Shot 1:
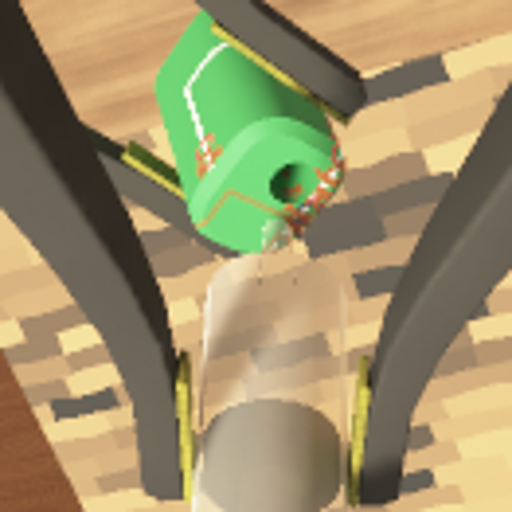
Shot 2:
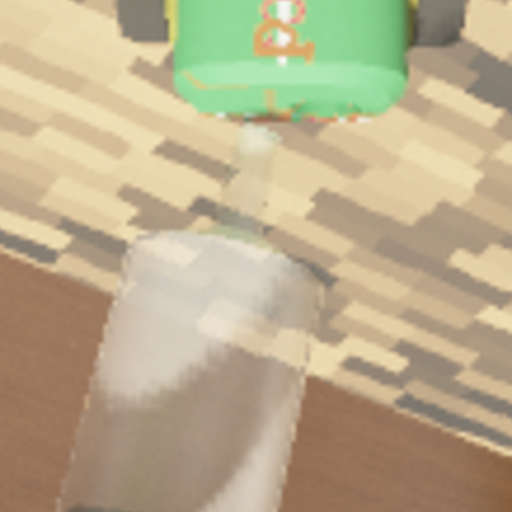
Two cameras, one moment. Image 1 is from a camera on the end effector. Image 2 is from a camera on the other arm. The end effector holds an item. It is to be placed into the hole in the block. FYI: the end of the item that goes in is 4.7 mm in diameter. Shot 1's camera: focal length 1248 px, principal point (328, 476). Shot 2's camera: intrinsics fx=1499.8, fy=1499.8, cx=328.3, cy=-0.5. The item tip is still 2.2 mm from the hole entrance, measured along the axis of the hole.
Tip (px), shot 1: (278, 229)
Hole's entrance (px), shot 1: (293, 183)
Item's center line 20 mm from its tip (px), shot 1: (275, 342)
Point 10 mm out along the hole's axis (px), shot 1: (312, 231)
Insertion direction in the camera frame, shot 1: [-0.25, -0.75, 0.61]
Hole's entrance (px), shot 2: (325, 108)
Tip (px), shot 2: (259, 134)
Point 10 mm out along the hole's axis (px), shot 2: (324, 217)
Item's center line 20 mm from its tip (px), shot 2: (207, 347)
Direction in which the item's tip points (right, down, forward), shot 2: [0.20, -0.88, 0.44]
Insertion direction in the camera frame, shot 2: [0.01, -0.95, 0.30]
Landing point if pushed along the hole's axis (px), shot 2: (259, 110)
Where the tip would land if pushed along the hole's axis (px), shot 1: (274, 219)
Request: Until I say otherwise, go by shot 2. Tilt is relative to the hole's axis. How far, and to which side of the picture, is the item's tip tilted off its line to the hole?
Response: 11° to the right
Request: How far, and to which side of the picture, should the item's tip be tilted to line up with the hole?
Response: 11° to the left
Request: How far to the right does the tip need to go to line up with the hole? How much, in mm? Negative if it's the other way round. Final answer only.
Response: 6.0
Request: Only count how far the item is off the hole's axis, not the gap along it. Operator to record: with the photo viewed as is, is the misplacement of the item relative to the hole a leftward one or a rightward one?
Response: Leftward
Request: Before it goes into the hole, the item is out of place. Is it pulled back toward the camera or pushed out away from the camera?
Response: Pushed out
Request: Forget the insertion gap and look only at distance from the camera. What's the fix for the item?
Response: Move it toward the camera.
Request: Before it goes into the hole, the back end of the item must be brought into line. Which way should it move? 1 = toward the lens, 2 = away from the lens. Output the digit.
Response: 2
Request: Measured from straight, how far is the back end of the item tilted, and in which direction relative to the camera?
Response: 9°, toward the camera
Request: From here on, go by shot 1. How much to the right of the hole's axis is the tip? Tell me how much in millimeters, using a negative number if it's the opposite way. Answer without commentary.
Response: -4.1
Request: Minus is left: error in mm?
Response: -4.1 mm
